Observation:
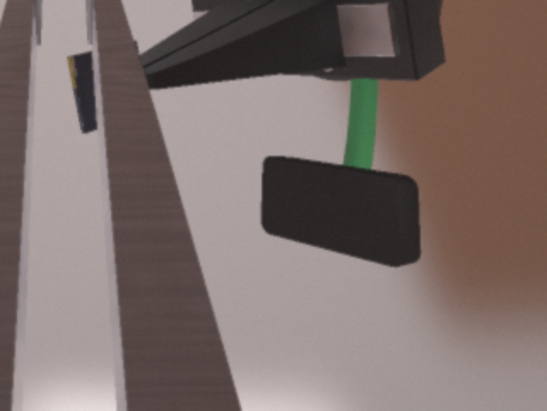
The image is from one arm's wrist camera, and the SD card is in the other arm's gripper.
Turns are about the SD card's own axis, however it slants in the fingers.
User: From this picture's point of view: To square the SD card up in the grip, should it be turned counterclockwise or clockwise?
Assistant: clockwise
